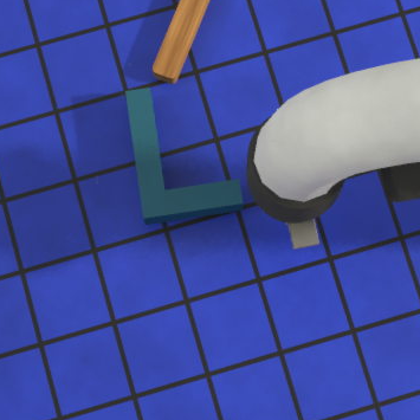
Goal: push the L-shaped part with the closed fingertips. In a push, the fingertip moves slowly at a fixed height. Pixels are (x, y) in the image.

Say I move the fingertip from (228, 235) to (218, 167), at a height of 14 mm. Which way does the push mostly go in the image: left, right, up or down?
up

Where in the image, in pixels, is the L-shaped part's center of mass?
(168, 172)

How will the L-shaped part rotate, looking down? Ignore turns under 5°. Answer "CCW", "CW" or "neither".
CCW
